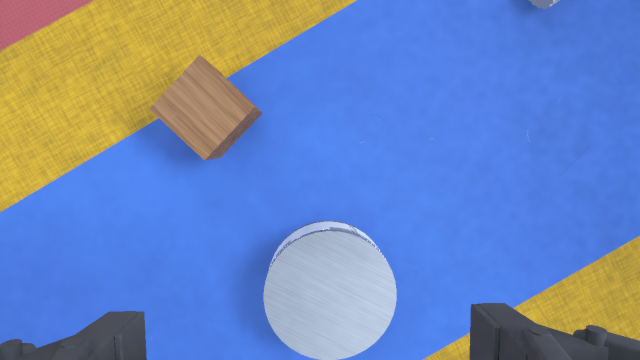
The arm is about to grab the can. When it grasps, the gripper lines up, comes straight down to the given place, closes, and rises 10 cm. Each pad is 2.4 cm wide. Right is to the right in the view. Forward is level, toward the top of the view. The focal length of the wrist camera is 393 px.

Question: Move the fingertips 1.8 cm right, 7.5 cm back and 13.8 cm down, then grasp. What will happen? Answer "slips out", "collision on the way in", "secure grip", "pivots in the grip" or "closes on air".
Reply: slips out
